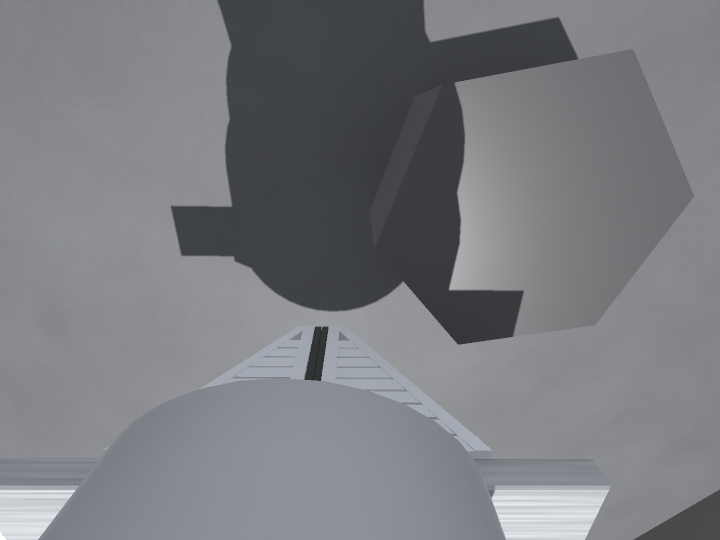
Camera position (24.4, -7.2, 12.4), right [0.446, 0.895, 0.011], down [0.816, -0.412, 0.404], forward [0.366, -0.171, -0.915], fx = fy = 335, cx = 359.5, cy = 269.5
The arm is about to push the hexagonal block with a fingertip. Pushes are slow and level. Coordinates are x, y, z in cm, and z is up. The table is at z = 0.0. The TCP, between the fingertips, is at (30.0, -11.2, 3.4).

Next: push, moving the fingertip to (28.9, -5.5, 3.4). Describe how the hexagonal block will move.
It slides along with almost no turn.
